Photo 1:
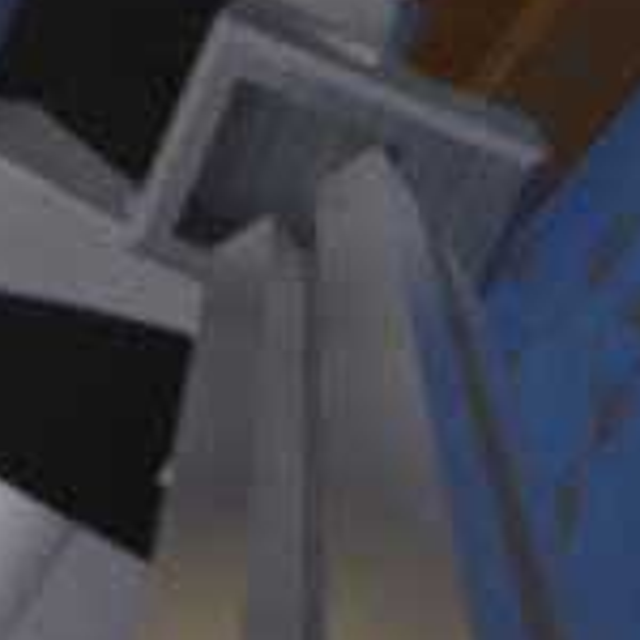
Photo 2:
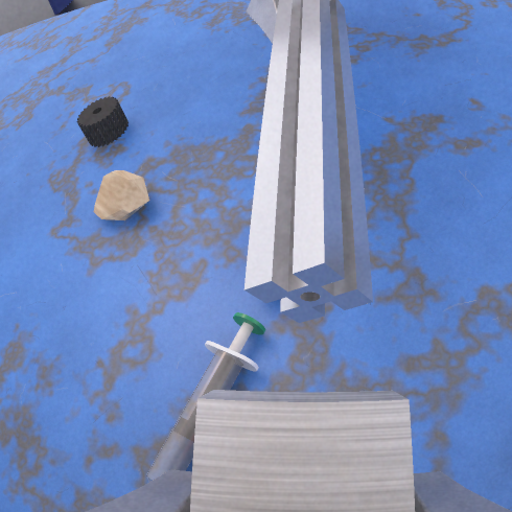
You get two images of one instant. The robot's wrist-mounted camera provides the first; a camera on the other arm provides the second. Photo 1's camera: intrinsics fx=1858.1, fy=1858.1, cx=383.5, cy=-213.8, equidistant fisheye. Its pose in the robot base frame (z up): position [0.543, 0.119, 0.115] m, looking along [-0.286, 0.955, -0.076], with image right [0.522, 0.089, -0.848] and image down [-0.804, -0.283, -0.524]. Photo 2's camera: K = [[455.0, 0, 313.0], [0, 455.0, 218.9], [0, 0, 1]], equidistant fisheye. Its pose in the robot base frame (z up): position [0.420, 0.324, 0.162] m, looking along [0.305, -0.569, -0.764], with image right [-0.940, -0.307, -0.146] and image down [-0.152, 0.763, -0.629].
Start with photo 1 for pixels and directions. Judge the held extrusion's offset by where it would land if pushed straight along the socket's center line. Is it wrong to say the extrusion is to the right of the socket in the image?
No
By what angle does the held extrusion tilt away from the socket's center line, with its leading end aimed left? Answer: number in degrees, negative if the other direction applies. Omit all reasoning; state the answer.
3
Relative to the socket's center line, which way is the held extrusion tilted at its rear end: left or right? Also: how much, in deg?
Right, 3°
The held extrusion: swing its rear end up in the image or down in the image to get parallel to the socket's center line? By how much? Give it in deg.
Up, 1°
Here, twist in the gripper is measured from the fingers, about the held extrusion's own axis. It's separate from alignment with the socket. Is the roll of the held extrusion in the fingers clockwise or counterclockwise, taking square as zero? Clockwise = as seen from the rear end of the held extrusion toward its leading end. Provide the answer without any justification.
Counterclockwise
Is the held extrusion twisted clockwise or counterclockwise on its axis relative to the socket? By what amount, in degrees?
Clockwise, 34°
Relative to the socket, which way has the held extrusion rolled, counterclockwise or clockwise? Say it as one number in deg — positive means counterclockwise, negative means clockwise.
-34
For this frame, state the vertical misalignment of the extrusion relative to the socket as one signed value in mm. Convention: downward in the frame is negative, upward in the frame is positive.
-3.8 mm
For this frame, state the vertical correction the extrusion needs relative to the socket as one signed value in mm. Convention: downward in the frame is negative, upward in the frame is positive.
+3.8 mm
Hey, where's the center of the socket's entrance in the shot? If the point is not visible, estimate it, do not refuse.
(286, 191)
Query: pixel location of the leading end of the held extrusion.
(348, 277)
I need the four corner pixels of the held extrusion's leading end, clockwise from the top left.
(212, 249), (376, 145), (482, 302), (320, 403)
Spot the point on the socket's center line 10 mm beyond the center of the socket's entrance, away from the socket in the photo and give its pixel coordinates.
(281, 209)
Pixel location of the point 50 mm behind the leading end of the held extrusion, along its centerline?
(363, 446)
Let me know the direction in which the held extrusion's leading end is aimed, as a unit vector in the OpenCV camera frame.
[-0.04, 0.00, 1.00]
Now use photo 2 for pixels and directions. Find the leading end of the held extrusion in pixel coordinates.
(310, 296)
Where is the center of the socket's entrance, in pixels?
(307, 408)
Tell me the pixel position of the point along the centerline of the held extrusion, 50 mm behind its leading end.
(311, 136)
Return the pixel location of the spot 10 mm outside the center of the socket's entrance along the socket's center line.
(307, 355)
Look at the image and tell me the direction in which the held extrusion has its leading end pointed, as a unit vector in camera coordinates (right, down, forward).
[0.00, 0.80, -0.60]
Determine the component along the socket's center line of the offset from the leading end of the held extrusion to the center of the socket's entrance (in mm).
25.8 mm
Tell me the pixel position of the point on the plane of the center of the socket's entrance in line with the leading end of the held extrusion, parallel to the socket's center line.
(309, 416)
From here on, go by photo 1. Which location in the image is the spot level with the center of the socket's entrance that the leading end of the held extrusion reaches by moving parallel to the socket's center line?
(353, 223)
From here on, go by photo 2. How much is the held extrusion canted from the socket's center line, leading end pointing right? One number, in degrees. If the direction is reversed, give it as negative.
0
